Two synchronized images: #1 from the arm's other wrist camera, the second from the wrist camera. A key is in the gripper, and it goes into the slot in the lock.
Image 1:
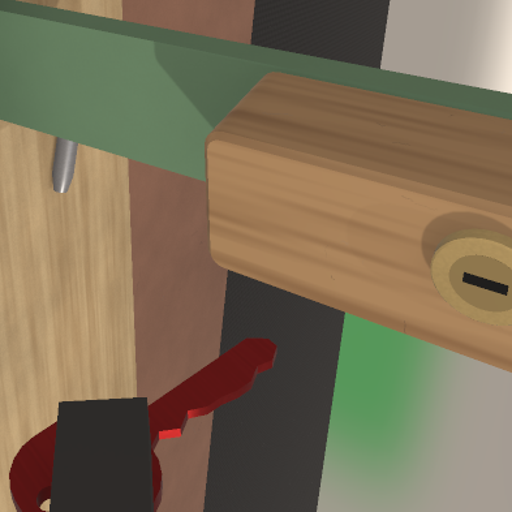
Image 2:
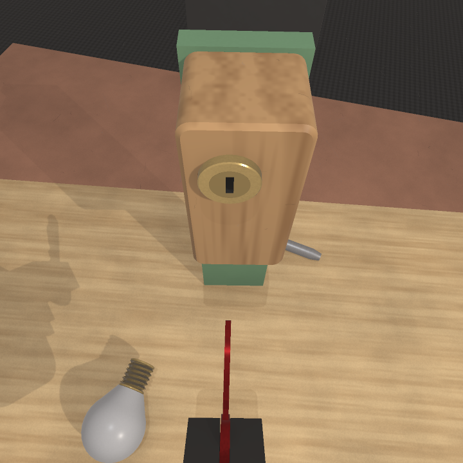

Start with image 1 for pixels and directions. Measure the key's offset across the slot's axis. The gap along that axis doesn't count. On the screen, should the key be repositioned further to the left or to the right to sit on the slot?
It should be repositioned further to the right.

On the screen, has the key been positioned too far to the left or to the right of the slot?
It has been positioned too far to the left.

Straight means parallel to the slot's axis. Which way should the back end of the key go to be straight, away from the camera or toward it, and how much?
Toward the camera, 4 degrees.

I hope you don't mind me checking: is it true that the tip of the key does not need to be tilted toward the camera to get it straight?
Yes

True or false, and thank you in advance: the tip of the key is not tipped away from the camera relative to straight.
True

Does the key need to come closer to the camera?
Yes.

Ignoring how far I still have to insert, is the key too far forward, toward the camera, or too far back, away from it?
It's too far back.

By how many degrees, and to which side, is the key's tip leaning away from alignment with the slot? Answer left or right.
20 degrees, right

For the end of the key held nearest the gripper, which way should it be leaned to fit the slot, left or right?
right
